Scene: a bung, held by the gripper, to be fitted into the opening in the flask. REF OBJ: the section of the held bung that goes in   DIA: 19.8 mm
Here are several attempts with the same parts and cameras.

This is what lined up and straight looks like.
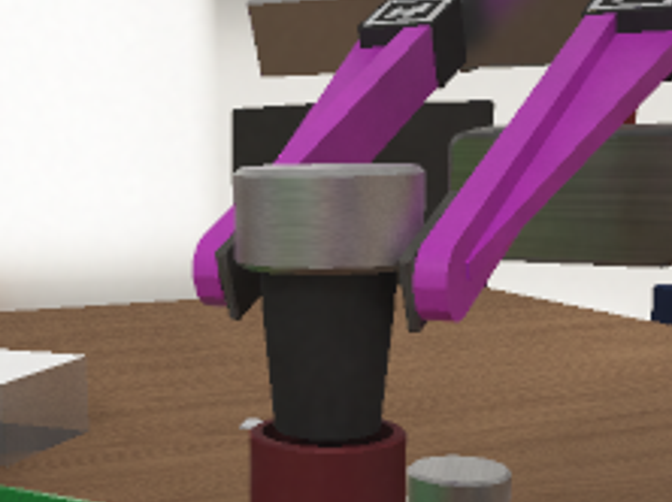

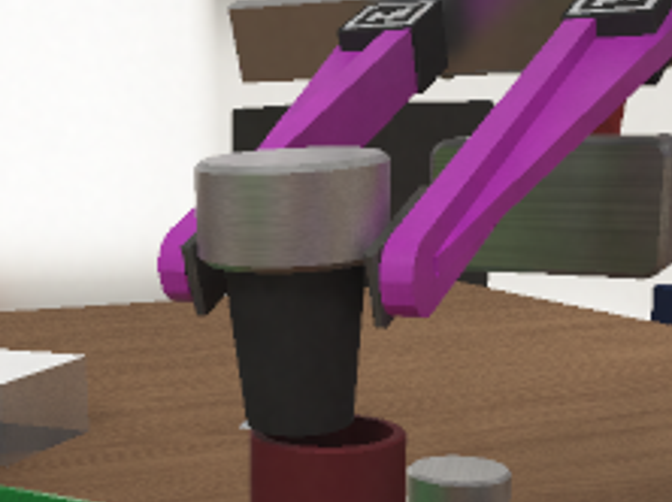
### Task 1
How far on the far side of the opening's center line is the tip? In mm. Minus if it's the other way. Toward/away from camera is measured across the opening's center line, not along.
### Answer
-3

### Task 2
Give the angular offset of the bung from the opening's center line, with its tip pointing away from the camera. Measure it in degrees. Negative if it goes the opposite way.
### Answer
4
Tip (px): [299, 419]
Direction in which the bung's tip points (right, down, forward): [0.06, 0.96, 0.29]

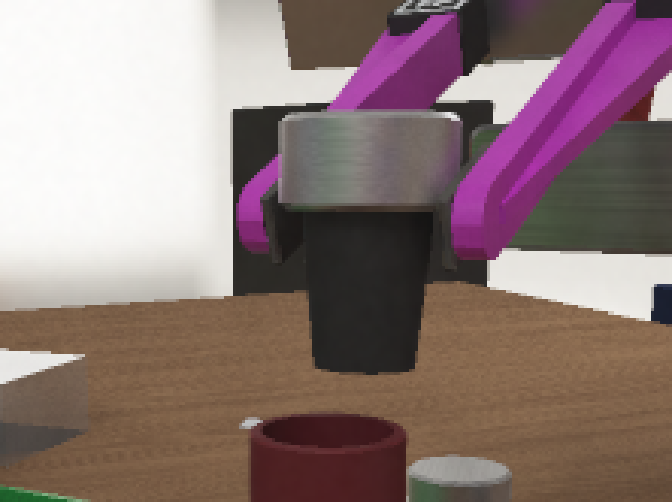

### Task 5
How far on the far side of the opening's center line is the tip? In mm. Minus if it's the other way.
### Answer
11

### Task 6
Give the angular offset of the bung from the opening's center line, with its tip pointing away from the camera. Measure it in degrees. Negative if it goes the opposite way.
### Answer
-3
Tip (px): [363, 366]
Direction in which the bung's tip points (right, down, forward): [0.00, 0.98, 0.19]

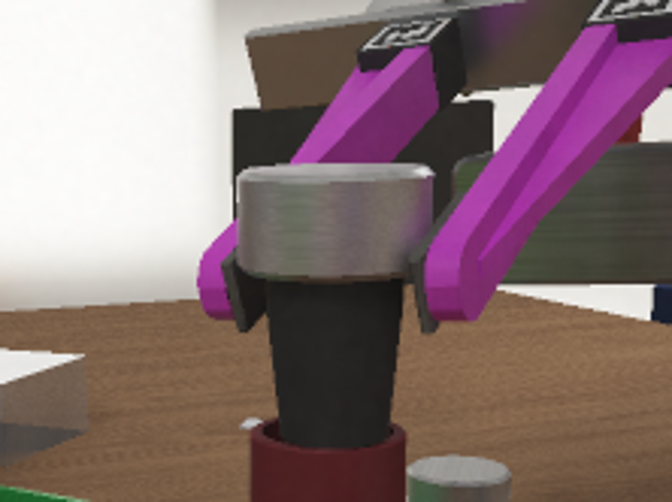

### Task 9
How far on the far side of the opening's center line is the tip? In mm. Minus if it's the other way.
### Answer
-4

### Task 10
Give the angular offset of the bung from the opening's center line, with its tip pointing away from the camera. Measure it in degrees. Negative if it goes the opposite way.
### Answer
2
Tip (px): [334, 433]
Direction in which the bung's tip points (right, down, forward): [0.03, 0.97, 0.25]

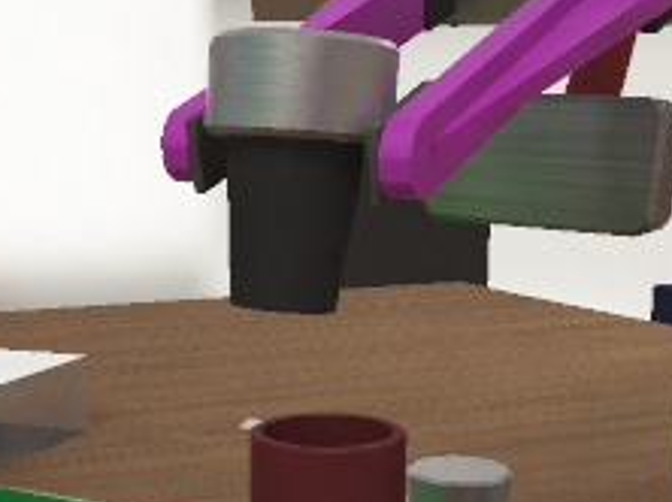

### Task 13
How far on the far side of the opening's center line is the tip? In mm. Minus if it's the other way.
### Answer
2

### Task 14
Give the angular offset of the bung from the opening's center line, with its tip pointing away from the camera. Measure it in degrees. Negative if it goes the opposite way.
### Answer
-3
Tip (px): [282, 307]
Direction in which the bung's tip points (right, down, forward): [-0.07, 0.98, 0.19]

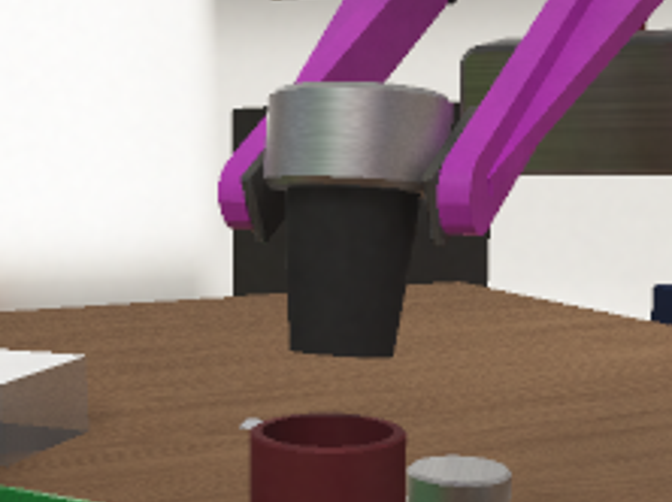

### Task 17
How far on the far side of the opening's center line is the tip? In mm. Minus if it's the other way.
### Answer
5

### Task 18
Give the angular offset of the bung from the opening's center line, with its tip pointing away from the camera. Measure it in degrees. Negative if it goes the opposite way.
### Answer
-7
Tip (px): [341, 353]
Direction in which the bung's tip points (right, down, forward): [-0.06, 0.99, 0.12]
